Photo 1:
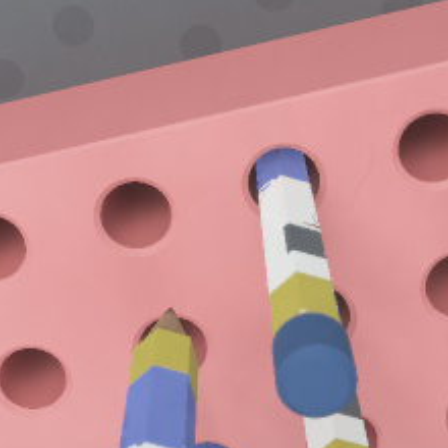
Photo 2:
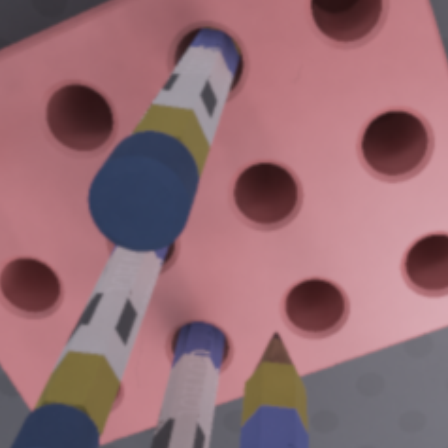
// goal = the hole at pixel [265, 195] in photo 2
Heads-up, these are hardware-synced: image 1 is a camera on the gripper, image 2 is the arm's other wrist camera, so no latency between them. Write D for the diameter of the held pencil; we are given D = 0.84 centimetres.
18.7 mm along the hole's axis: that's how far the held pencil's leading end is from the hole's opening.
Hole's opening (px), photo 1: (172,351)
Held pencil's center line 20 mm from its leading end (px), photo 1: (163,379)
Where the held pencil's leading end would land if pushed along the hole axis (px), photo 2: (278,280)

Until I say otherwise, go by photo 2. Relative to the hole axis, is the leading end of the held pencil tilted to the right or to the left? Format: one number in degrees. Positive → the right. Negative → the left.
-0.6
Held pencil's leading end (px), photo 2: (276,334)
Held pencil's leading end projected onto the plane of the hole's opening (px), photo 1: (174,257)
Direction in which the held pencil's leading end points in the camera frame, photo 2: [-0.01, -0.47, 0.88]
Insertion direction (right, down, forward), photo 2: [0.00, -0.47, 0.88]

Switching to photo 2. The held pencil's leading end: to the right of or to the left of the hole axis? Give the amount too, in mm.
3 mm right

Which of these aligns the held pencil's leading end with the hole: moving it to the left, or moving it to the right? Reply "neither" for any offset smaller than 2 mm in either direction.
Left
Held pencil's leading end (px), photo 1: (170,310)

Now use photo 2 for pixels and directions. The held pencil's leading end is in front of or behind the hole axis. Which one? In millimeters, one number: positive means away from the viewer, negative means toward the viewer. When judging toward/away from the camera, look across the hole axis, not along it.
15

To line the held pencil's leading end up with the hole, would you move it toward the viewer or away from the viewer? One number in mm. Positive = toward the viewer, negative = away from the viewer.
15
